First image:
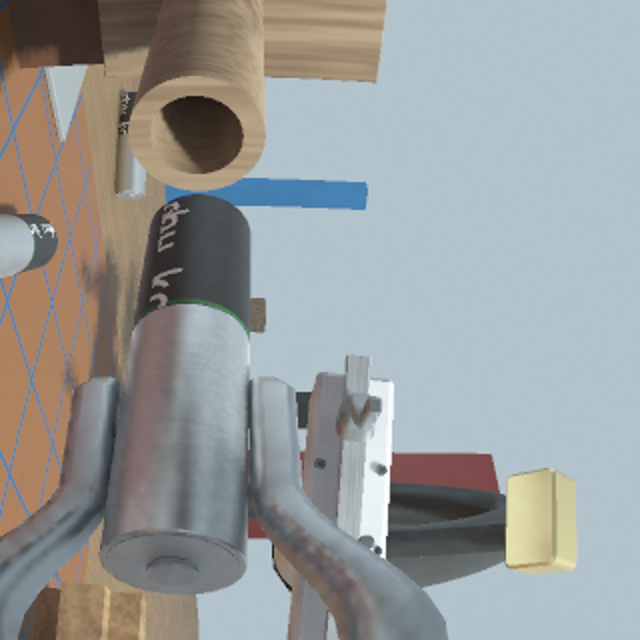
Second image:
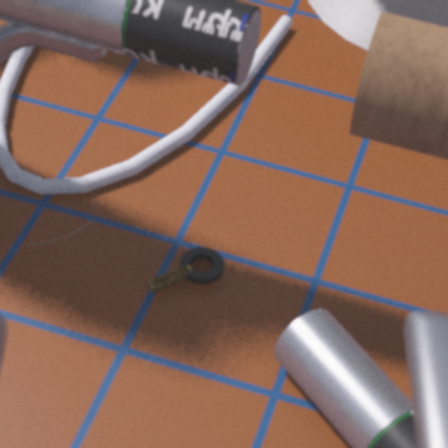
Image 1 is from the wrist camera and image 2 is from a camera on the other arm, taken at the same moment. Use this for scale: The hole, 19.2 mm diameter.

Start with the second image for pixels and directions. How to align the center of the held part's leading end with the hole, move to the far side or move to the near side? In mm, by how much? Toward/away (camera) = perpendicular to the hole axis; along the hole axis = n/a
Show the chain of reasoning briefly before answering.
The second image: tip at (249, 47), hole at (366, 74)
The first image: tip at (200, 234), hole at (196, 136)
Let g be the gap along the axis, d the offset away from the second image's camera, and s the offset downward in the second image
s ≈ 0.5 mm
In the second image it looks 27.5 mm out along the axis: 1.0 g - 0.08 d = 27.5
In the first image it looks 2.7 mm across the axis (right is positive): -0.68 d - 0.73 s = 2.7
Solving: g = 27.1 mm, d = -4.5 mm
So: Far side, 4.5 mm
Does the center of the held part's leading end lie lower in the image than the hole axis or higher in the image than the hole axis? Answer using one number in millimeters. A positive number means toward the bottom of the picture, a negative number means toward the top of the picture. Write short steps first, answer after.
Tip at (249, 47), hole at (366, 74)
Gap along the axis ≈ 27.3 mm
Pushed straight in, it lands at (364, 76)
Its miss has a component of 2.5 px toward the bottom of the picture
Scale that way ≈ 4.55 px/mm
Offset = 2.5 / 4.55 = 0.5 mm
So: 0.5
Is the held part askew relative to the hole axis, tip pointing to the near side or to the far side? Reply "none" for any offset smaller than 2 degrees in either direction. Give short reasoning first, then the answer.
Tip at (249, 47)
30 mm back along its center line: (128, 13)
If it were straight, that would be at (127, 15)
The difference has a component of 0.8 px to the far side
At about 1.36 px/mm, that's 0.8 / 1.36 = 0.6 mm
Its tail end leans asin(0.6 / 30) = 1° that way, so its tip points to the near side
So: none
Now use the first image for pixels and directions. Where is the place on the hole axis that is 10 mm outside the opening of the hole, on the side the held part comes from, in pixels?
(193, 162)
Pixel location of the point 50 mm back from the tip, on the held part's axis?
(180, 466)
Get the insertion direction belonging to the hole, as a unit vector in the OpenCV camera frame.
[0.03, -0.79, 0.61]
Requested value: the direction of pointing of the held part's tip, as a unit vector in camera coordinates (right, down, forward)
[0.03, -0.77, 0.63]
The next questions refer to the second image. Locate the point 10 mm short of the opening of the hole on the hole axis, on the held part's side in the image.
(324, 63)
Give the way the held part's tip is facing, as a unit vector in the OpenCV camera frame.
[0.95, 0.30, -0.12]
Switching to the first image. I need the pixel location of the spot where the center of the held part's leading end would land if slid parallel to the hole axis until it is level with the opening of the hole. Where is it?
(207, 152)
